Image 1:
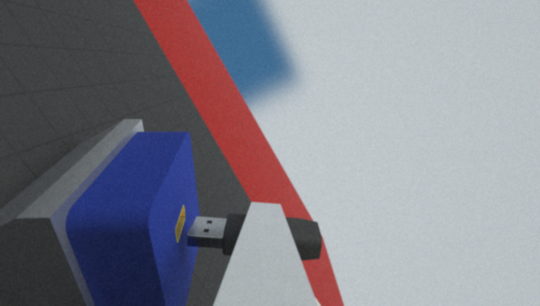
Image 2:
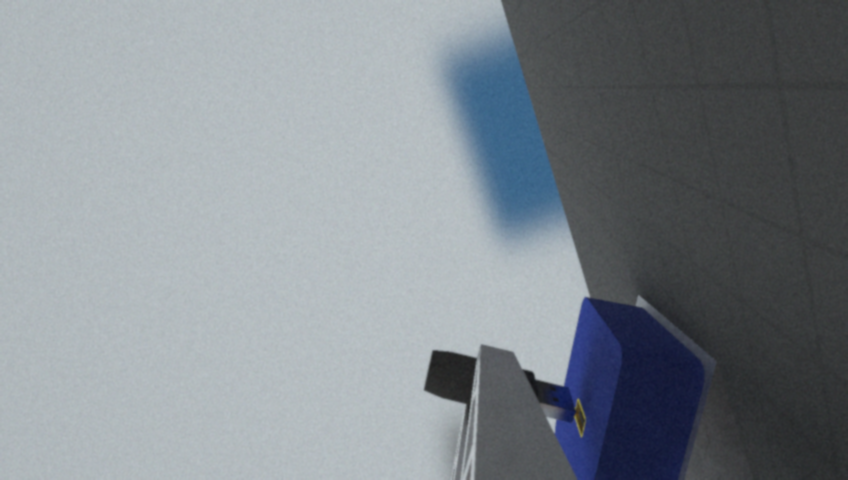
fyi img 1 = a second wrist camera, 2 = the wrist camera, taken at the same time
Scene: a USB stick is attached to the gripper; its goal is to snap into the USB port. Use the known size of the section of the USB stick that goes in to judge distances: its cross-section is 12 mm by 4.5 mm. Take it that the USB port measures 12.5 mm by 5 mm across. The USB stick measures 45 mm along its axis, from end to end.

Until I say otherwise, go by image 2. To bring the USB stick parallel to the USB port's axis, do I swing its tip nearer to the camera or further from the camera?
Nearer
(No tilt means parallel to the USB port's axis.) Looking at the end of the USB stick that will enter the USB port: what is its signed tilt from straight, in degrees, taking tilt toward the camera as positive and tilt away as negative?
-6°
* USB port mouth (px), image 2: [579, 417]
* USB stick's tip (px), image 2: [570, 404]
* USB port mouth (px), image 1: [180, 222]
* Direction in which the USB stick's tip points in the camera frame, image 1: [-1.00, -0.08, -0.03]
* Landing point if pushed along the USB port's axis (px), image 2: [582, 407]
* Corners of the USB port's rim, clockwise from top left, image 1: [183, 205], [185, 216], [177, 241], [175, 229]
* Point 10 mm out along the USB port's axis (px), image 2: [546, 409]
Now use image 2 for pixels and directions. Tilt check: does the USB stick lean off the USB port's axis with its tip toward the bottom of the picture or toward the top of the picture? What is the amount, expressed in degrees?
1 deg down
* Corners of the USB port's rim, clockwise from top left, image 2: [578, 399], [585, 420], [581, 435], [574, 414]
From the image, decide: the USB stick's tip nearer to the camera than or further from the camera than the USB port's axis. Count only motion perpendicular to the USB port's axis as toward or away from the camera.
Nearer
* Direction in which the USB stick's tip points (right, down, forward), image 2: [0.97, 0.22, -0.06]
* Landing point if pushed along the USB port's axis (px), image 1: [181, 230]
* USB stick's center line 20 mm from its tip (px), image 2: [506, 388]
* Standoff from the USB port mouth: 3 mm
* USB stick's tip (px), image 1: [191, 230]
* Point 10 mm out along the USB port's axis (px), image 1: [209, 222]
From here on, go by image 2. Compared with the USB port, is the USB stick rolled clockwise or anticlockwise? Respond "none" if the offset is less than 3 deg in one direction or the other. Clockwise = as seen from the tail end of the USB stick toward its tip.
Clockwise
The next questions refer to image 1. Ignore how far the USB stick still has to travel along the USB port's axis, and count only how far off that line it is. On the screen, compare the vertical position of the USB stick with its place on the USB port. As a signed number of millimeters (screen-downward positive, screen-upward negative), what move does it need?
-3 mm
